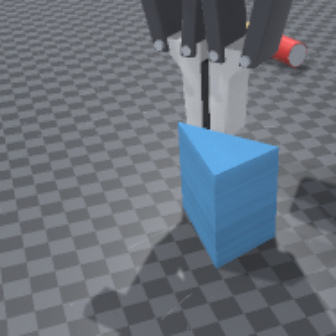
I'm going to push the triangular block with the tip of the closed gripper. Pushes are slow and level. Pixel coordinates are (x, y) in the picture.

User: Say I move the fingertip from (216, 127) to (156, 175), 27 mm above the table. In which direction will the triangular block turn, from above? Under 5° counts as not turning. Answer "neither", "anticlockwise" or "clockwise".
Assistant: anticlockwise
